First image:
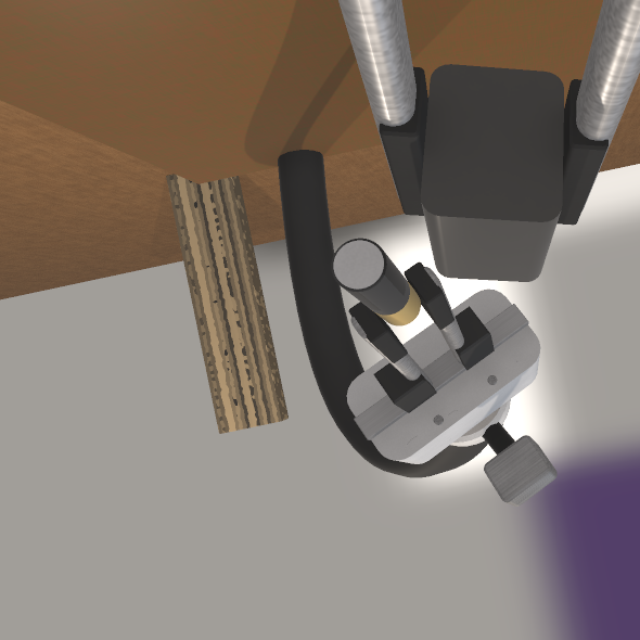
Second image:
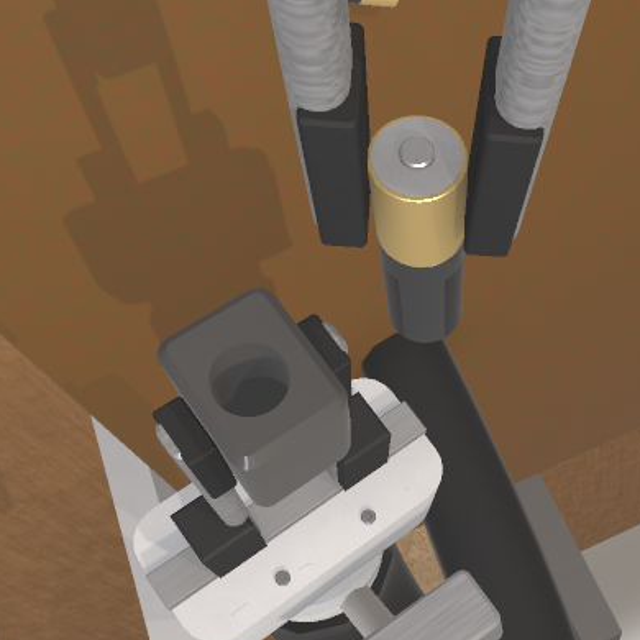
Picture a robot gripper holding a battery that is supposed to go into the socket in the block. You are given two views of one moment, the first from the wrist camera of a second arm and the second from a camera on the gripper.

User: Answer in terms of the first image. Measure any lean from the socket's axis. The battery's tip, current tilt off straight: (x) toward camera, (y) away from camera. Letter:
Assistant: x
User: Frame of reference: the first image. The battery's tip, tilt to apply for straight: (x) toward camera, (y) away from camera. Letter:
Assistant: y
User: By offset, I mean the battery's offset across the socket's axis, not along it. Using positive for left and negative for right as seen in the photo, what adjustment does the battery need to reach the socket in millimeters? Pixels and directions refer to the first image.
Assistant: -35.7 mm
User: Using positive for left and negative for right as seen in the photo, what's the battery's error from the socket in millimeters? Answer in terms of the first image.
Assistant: +35.7 mm
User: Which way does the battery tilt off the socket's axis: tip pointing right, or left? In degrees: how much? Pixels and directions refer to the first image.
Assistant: 5° left
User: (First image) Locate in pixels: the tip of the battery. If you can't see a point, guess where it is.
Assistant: [358, 264]
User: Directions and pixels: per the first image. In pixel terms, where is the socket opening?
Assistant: [495, 226]
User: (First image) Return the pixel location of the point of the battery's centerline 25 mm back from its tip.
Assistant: [382, 288]
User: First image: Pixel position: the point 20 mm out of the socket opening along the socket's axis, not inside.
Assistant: [493, 254]
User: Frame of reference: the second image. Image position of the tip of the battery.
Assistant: [425, 309]
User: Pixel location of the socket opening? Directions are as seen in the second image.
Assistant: [249, 379]
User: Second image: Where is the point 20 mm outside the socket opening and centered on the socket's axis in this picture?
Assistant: [235, 339]
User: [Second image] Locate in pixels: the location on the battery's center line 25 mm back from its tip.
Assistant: [421, 245]
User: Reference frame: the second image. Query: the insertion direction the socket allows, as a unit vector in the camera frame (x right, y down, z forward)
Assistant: [-0.15, 0.31, 0.94]
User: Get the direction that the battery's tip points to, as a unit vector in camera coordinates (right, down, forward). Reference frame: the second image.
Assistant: [-0.05, 0.32, 0.95]
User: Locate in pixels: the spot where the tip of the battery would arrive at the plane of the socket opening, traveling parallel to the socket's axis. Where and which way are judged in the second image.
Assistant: [422, 324]
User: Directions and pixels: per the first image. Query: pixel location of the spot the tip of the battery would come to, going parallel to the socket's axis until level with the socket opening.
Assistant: [352, 254]
